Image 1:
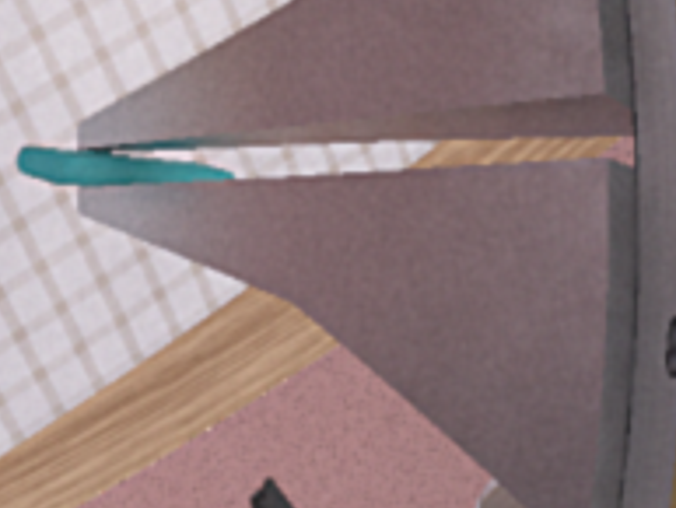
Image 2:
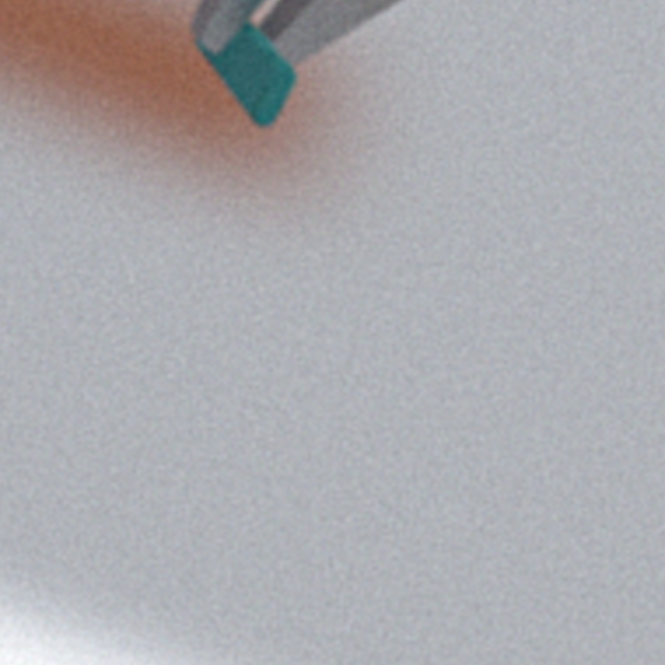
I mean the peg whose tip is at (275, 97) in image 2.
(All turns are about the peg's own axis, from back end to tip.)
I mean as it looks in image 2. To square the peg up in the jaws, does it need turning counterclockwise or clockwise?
clockwise
